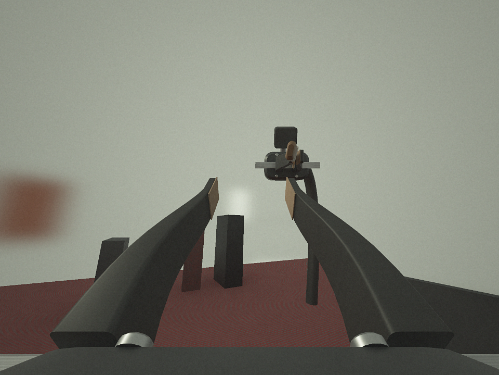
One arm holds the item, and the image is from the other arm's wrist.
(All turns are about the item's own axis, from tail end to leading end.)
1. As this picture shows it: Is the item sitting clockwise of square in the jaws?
yes
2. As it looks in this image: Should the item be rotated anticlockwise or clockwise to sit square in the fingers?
anticlockwise
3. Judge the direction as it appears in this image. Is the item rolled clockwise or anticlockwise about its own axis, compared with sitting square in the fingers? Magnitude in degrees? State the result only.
10.7° clockwise
